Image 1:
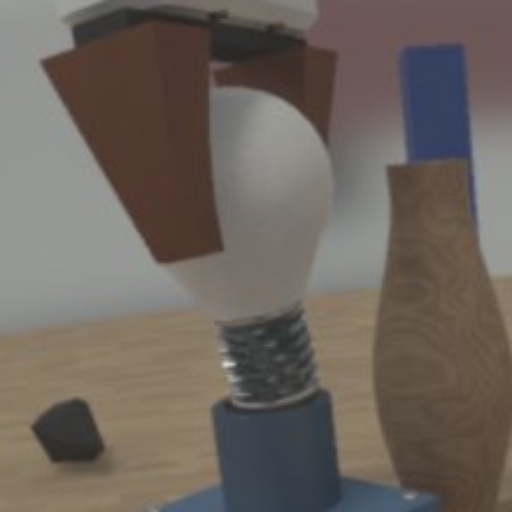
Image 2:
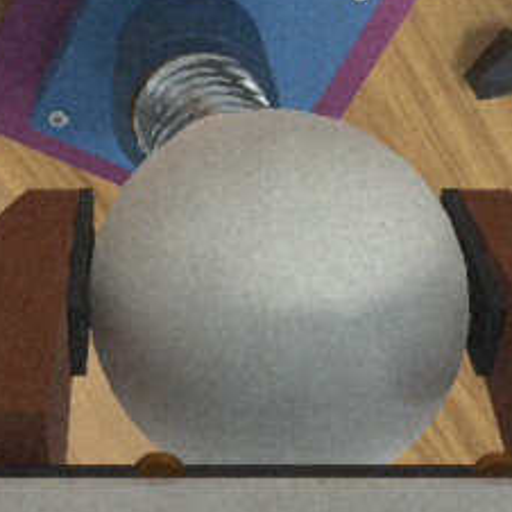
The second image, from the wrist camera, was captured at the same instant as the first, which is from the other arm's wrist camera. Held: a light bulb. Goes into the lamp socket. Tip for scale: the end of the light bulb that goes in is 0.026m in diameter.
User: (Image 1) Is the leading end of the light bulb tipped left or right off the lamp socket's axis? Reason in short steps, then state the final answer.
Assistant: Leading end at (276, 393)
50 mm back along its center line: (237, 218)
If it were straight, that would be at (256, 213)
The difference has a component of 19.7 px left
At about 3.78 px/mm, that's 19.7 / 3.78 = 5.2 mm
Its tail end leans asin(5.2 / 50) = 6° that way, so its leading end points right
Answer: Right
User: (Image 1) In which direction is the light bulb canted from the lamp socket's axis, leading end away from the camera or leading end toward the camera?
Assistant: Away
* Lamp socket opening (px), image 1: (270, 400)
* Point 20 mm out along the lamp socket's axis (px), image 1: (262, 329)
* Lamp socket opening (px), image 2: (195, 114)
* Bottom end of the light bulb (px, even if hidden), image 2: (197, 109)
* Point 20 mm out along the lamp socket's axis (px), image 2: (201, 162)
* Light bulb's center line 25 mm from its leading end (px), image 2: (224, 175)
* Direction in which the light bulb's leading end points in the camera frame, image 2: [-0.15, -0.45, 0.88]
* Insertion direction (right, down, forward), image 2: [-0.01, -0.41, 0.91]
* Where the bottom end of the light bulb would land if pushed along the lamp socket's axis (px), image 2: (196, 104)
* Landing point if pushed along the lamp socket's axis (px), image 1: (277, 400)
